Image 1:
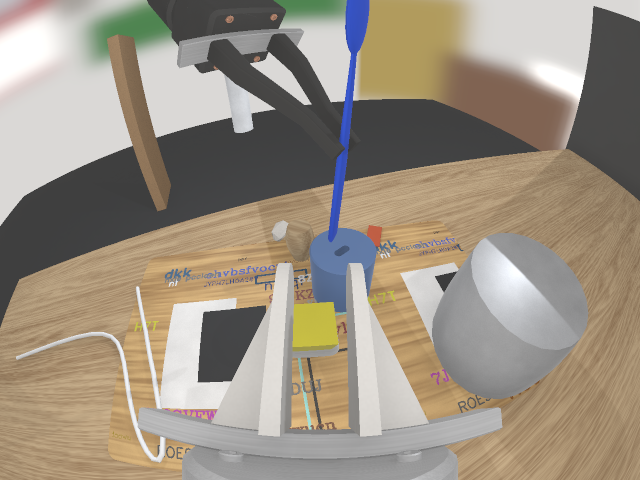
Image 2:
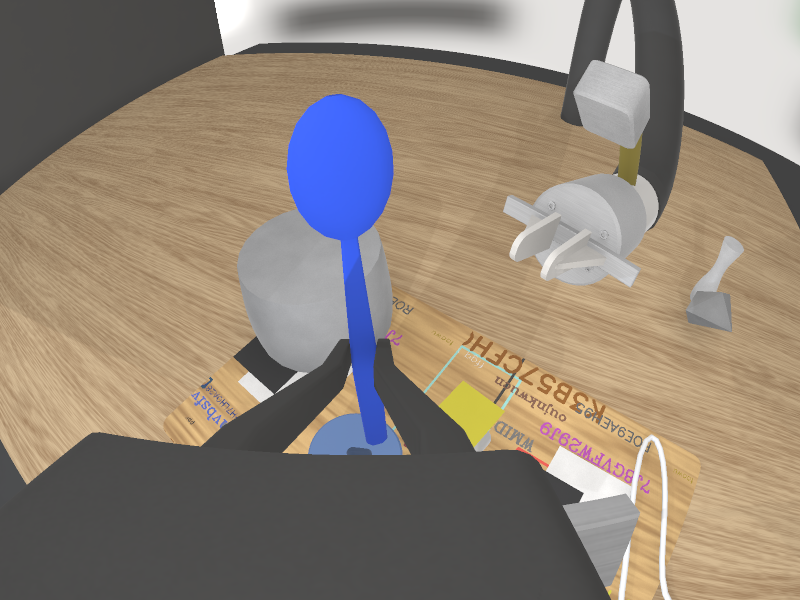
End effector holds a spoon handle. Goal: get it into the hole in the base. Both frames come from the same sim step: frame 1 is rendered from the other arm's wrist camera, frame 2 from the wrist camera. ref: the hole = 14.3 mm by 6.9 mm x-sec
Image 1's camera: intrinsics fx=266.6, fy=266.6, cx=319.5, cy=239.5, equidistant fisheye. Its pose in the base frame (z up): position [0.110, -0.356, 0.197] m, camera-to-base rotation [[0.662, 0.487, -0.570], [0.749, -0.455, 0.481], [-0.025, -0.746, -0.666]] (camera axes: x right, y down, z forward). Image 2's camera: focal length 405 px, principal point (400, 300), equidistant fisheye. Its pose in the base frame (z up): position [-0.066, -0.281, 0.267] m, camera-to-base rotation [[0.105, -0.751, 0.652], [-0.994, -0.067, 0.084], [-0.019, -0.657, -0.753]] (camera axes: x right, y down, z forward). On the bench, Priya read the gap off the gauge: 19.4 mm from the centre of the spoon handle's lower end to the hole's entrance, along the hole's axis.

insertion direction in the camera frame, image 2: [0.02, 0.66, 0.75]
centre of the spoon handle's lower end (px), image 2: (377, 442)
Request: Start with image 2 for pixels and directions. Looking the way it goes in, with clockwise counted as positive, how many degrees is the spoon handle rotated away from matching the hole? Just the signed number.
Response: -23
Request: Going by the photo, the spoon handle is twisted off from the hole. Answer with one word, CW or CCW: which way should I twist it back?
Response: CW
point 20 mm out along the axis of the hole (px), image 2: (355, 440)
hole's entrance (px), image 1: (342, 250)
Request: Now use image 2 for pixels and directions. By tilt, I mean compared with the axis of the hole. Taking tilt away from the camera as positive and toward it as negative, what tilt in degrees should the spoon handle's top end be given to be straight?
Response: -6°
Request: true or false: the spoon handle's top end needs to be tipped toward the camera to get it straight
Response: true
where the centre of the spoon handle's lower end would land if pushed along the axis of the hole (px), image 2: (379, 454)
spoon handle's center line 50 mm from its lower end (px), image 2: (369, 387)
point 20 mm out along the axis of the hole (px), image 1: (342, 231)
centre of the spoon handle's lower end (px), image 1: (332, 239)
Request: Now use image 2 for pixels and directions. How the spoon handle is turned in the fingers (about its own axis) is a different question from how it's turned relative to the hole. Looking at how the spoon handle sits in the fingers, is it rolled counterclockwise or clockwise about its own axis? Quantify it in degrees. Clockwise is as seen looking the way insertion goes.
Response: counterclockwise, 16 degrees
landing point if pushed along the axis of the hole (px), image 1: (331, 258)
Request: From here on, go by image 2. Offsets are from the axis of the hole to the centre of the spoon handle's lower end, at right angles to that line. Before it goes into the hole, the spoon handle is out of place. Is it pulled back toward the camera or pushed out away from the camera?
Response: Pulled back
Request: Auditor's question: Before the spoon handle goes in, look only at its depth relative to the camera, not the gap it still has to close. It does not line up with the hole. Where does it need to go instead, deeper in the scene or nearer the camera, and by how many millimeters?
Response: Deeper in the scene, 3.7 mm
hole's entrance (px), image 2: (359, 453)
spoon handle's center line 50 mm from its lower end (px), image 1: (339, 179)
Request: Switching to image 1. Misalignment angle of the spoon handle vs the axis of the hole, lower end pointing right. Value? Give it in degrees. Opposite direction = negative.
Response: -5
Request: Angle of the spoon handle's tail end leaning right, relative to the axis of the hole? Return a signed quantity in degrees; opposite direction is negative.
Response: +5
